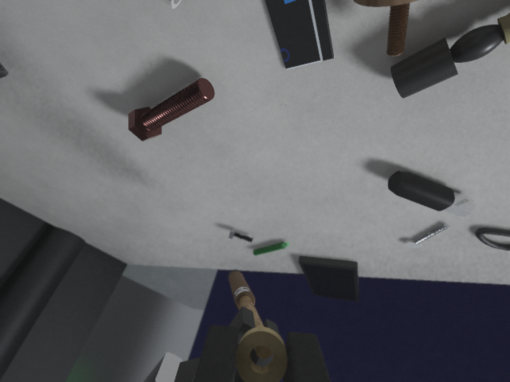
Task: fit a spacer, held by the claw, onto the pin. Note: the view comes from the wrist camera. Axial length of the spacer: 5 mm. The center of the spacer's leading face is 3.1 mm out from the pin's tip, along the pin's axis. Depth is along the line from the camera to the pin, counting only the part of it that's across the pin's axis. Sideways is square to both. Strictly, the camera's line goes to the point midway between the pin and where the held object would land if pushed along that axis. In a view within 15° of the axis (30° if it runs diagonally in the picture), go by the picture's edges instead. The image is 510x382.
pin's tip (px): (264, 349)
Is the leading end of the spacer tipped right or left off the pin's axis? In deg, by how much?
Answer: 8.3° right
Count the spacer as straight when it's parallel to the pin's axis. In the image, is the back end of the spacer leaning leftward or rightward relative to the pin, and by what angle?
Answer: Leftward, 8.3°
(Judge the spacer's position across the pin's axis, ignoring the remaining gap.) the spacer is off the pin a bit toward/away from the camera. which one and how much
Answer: toward, 0.8 mm
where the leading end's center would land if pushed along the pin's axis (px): (260, 348)
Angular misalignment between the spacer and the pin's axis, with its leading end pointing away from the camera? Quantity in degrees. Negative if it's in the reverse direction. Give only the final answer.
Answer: +11.0
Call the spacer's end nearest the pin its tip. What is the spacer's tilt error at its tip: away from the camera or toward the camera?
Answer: The tip is off by 11.0° away from the camera.
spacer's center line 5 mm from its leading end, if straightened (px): (264, 360)
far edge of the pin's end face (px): (267, 358)
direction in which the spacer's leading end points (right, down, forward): [0.05, 0.23, 0.97]
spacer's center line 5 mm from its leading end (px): (261, 358)
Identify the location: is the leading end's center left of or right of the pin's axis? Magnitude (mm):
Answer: 1.4 mm left
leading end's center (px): (261, 353)
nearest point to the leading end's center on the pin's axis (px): (266, 353)
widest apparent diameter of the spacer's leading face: 55 px
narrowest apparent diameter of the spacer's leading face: 49 px
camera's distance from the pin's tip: 10.9 cm
